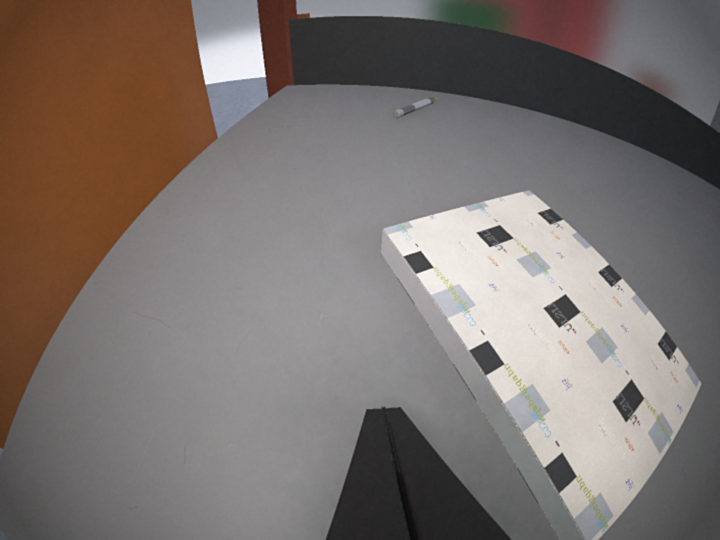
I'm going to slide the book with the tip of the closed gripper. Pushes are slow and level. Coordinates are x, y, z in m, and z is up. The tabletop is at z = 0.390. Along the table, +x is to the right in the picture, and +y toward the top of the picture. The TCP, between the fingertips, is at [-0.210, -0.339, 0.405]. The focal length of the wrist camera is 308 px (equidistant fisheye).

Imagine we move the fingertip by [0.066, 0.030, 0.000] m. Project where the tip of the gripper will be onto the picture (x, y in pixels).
[519, 344]

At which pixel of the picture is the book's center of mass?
[561, 324]

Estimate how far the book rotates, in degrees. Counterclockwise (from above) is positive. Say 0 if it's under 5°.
0
